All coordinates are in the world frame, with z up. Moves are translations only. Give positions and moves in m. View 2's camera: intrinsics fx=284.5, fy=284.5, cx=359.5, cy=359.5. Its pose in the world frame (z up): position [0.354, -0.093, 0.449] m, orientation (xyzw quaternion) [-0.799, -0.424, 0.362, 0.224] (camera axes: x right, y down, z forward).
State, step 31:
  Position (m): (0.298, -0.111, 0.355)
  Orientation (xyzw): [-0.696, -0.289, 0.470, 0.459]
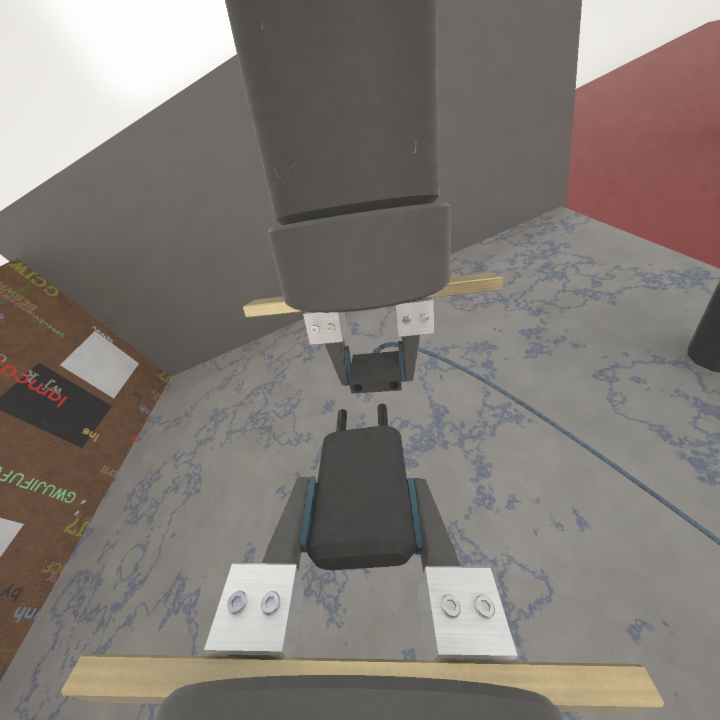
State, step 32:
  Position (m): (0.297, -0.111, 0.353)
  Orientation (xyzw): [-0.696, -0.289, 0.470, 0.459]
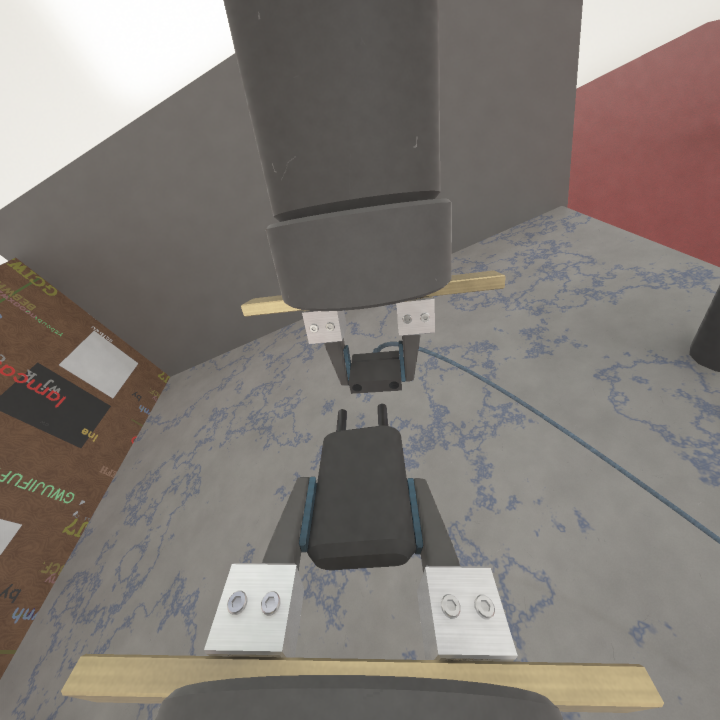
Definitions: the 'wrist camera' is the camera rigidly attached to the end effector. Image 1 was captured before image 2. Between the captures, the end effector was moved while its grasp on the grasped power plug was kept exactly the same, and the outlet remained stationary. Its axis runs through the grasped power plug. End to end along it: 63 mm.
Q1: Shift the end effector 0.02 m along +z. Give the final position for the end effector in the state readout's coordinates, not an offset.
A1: (0.297, -0.111, 0.373)
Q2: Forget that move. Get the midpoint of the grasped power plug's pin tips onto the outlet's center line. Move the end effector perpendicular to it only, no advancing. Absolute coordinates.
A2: (0.300, -0.106, 0.352)
